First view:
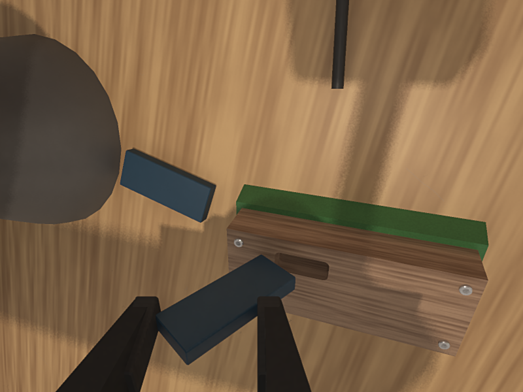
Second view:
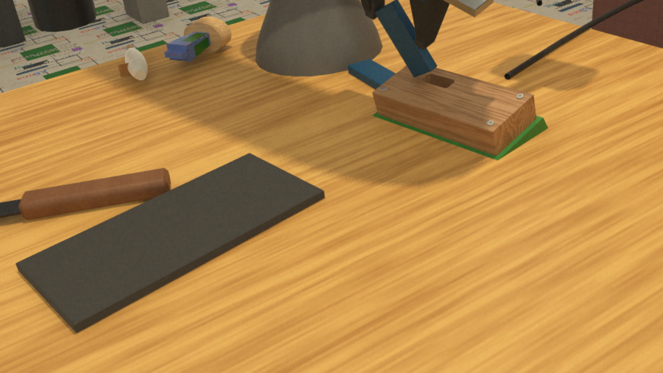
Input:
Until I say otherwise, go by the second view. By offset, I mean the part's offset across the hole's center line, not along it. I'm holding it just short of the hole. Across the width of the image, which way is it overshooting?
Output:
To the left.
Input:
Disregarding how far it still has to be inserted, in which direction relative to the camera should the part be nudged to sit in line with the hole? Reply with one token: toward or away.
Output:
toward
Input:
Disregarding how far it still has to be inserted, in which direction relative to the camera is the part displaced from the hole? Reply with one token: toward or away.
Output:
away
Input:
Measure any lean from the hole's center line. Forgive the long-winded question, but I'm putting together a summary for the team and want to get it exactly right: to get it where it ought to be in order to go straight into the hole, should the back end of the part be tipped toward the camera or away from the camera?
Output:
Toward
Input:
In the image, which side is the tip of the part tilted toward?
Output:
Right
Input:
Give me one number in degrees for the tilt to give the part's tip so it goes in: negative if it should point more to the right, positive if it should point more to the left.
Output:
+19°
